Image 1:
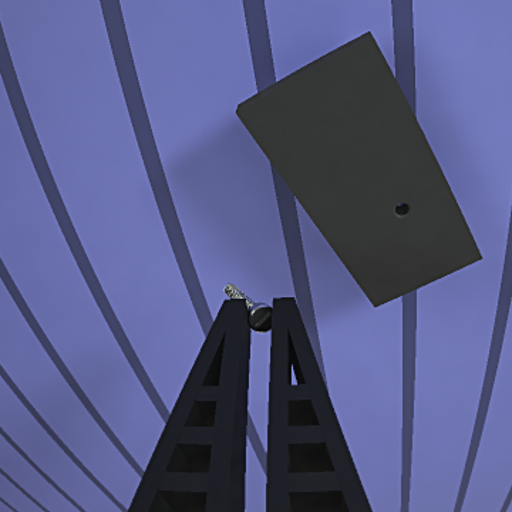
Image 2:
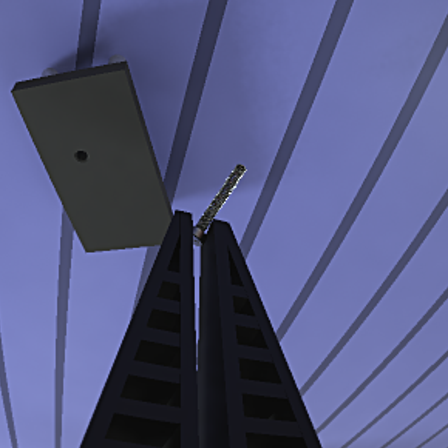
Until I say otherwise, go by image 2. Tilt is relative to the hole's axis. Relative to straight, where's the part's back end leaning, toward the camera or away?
It's leaning away from the camera.
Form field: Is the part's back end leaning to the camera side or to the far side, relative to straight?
The back end leans 21° to the far side.
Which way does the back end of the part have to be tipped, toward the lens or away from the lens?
Toward the lens
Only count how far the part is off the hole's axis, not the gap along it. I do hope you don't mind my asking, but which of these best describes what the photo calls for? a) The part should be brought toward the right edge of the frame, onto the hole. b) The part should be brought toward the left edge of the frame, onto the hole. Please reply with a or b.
b
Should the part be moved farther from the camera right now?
Yes
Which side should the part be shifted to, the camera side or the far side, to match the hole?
The far side, 8 mm.
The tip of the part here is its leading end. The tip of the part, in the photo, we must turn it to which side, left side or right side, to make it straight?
left
